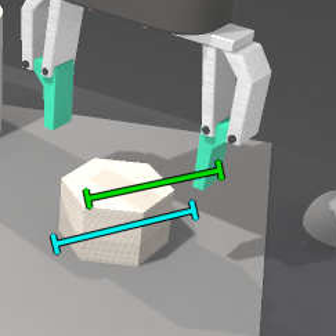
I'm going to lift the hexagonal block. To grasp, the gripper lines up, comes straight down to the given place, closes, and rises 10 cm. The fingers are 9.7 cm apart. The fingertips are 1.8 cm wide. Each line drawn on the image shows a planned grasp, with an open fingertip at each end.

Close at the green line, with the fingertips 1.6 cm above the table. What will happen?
A finger hits the hexagonal block on the way in.
